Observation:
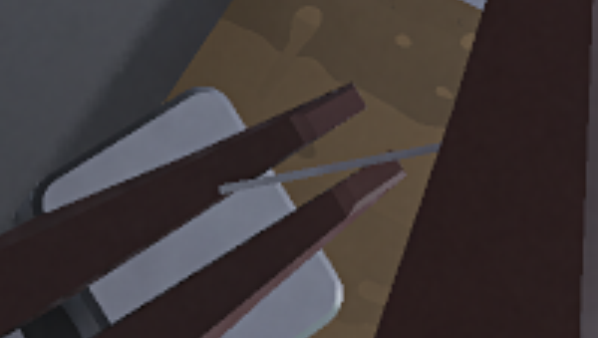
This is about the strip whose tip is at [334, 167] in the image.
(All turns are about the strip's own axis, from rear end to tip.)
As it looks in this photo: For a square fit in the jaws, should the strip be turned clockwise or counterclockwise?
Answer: counterclockwise
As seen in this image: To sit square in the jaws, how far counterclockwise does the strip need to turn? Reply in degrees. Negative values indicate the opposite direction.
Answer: 22
